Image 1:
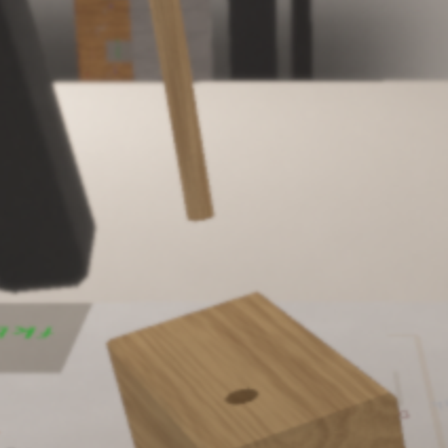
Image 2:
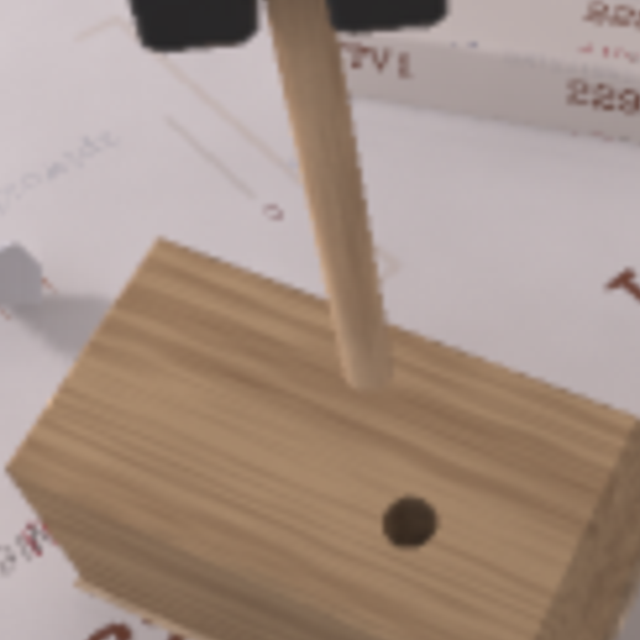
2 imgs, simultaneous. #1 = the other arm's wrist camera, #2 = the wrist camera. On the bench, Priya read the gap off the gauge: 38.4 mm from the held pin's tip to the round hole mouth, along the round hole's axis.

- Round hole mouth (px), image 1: (241, 396)
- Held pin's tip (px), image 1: (200, 216)
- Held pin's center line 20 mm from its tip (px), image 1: (183, 111)
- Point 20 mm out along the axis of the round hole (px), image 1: (221, 305)
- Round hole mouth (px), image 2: (409, 522)
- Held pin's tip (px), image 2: (368, 370)
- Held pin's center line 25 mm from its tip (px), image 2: (341, 224)
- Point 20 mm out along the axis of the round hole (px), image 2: (390, 449)
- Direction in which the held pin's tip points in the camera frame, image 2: [0.08, 0.59, 0.81]
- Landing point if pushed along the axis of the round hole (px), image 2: (410, 523)
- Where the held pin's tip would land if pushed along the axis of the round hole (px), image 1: (241, 396)
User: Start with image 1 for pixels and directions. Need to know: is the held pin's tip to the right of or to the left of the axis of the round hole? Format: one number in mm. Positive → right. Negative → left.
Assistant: 0
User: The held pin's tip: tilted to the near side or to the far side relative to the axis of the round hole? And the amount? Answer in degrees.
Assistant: 1° to the near side
